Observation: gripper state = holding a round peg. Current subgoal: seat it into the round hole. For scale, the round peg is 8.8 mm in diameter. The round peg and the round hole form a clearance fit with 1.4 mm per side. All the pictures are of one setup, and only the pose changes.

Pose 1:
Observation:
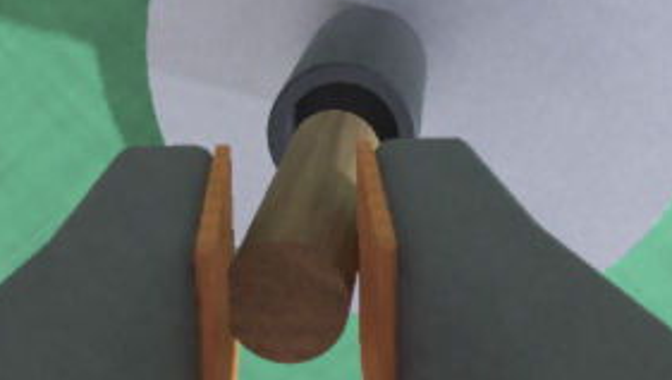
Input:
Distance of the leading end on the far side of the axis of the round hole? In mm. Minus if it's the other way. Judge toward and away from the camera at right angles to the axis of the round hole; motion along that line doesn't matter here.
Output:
-0.2
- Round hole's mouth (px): x=341, y=137

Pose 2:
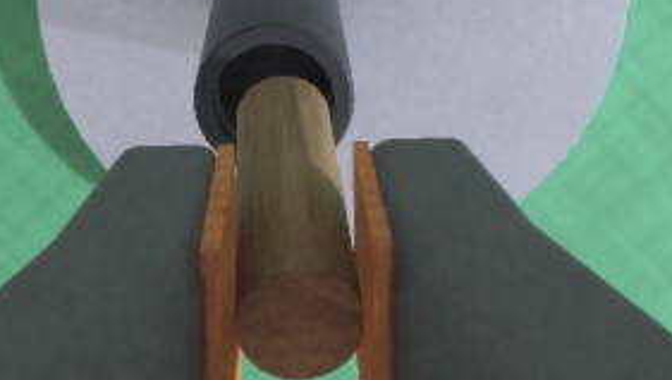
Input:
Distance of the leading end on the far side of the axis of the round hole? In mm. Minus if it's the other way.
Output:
+1.3
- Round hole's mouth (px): x=274, y=101

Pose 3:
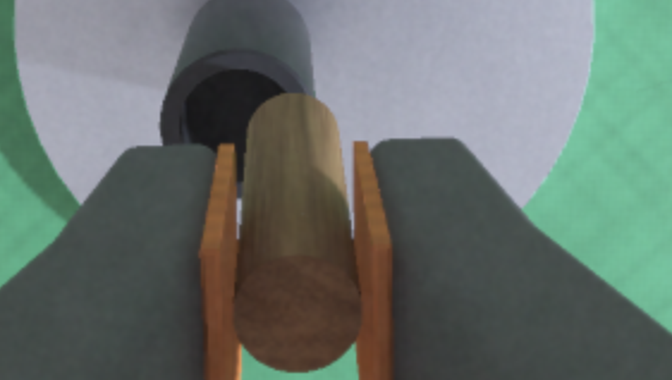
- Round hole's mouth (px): x=238, y=126
